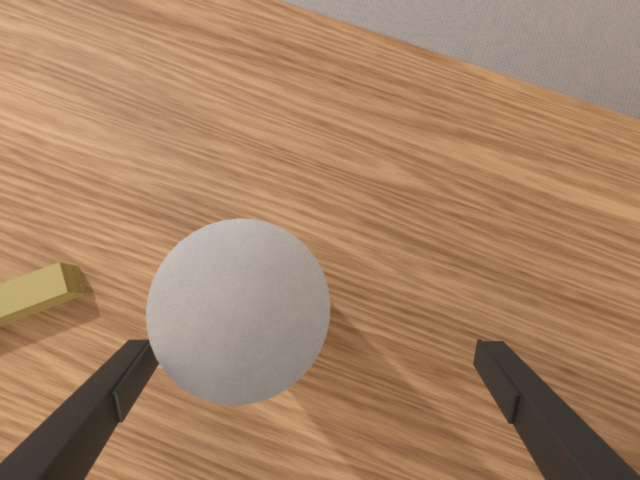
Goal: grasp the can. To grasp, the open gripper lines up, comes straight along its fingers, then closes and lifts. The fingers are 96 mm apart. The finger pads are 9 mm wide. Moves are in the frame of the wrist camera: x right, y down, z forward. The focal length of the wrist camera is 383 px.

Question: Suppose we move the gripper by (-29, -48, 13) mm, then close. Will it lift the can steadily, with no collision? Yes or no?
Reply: No
